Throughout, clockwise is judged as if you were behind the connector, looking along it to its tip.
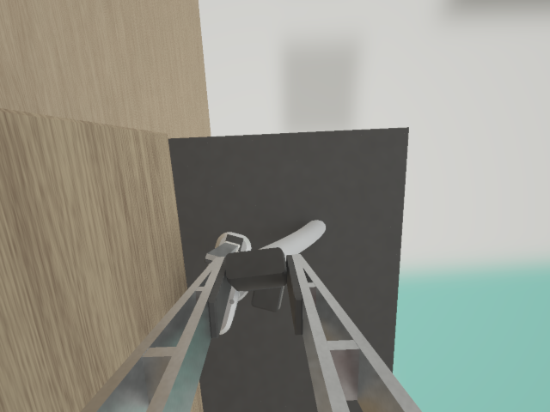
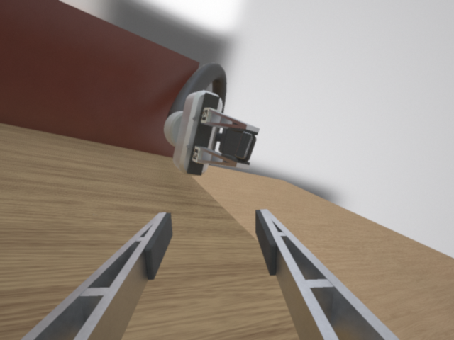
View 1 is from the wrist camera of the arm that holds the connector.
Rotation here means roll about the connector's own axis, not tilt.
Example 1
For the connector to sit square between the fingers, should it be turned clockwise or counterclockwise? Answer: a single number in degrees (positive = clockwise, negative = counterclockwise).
+4.1

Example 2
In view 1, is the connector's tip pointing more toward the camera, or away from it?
away
